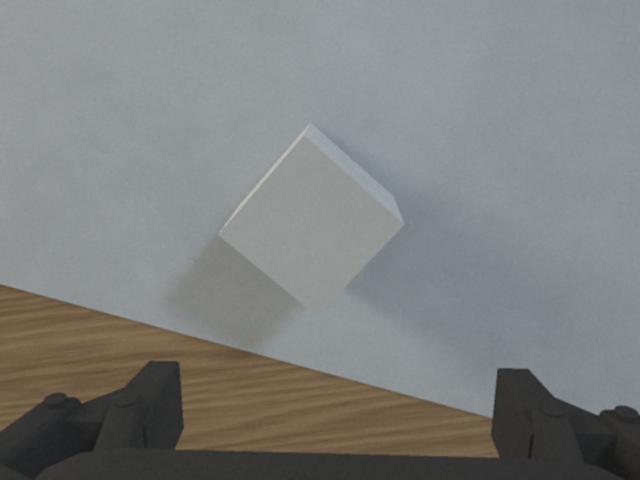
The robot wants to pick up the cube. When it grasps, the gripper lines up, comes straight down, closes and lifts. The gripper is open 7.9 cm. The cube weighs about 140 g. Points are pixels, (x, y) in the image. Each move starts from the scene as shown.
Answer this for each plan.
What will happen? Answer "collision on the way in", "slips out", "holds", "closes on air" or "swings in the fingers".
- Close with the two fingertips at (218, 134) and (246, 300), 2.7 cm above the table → slips out
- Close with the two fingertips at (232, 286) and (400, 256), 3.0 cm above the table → slips out
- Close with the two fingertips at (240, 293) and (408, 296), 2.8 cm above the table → slips out
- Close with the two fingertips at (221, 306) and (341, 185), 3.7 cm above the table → collision on the way in
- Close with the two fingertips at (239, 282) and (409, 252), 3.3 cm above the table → slips out
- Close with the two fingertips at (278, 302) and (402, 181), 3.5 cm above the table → holds
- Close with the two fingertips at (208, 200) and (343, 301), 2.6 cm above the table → holds
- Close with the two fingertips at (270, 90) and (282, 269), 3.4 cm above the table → collision on the way in
